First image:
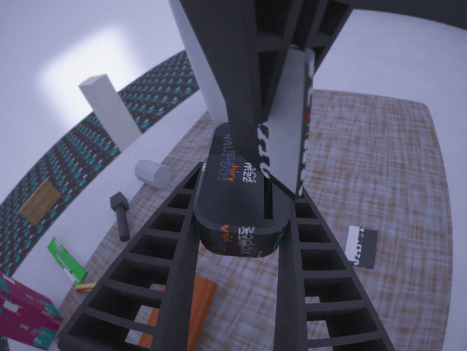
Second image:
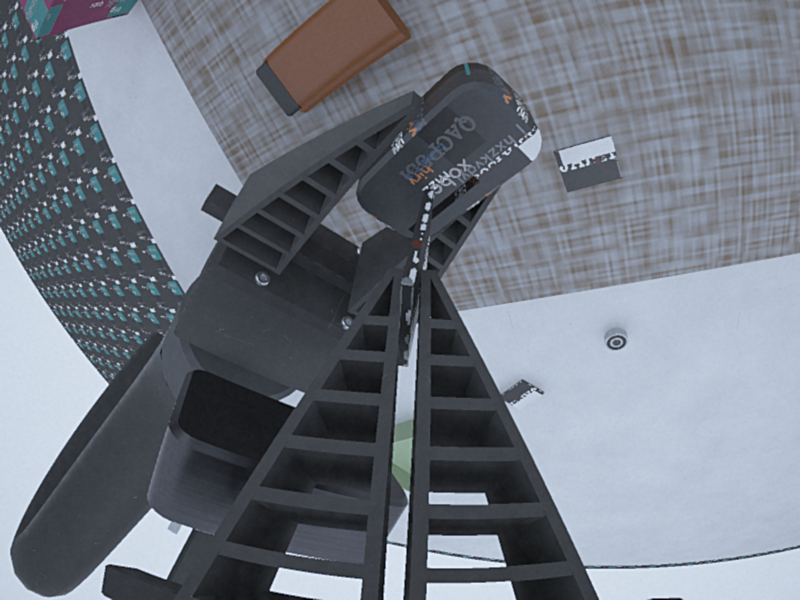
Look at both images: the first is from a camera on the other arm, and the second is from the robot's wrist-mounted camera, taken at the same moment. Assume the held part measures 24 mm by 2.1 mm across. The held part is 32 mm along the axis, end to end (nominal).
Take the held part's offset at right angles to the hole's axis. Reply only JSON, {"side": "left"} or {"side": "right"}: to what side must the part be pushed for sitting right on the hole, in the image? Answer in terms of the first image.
{"side": "right"}

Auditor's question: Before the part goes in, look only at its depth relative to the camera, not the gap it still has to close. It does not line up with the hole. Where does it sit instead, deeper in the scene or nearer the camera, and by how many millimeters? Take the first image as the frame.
Nearer the camera, 3.9 mm

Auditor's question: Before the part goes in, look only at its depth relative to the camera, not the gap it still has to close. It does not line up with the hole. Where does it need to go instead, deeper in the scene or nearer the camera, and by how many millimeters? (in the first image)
Deeper in the scene, 3.9 mm

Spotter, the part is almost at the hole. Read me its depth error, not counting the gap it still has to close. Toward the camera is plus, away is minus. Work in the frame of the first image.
+3.9 mm

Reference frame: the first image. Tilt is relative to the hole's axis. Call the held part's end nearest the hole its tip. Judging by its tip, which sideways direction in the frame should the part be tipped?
Left

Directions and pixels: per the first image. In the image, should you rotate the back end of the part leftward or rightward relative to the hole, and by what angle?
Rightward, 8°

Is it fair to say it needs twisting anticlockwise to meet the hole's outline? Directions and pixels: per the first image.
No

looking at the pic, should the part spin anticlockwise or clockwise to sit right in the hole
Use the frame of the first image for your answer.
clockwise

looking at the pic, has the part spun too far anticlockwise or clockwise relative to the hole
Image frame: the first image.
anticlockwise
